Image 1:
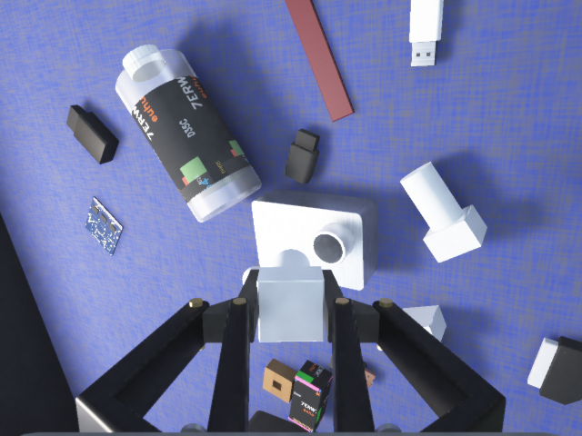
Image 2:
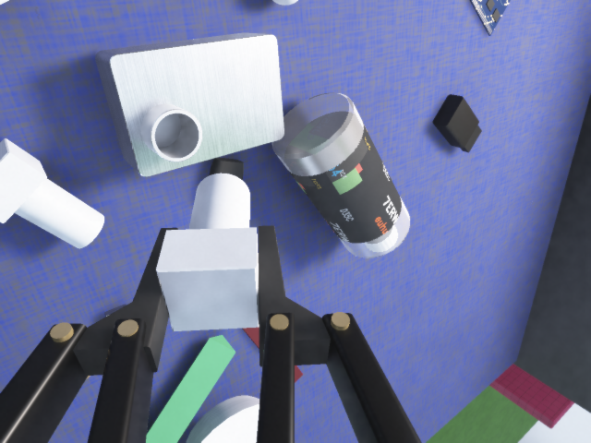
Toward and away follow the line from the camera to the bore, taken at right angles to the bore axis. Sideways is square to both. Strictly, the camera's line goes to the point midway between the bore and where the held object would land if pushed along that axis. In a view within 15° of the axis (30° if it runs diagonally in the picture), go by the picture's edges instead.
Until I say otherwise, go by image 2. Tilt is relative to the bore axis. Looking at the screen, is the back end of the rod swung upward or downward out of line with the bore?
downward
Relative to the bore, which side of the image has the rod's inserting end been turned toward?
Right
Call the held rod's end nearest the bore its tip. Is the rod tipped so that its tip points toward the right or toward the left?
Its tip points toward the right.
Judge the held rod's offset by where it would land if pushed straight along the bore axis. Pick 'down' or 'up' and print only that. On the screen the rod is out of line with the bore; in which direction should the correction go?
up
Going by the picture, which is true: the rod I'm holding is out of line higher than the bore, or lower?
lower
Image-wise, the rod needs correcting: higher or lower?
Higher
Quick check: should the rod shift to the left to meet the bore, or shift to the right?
It should shift to the right.
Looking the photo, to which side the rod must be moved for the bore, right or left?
Right
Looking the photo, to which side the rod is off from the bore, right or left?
Left
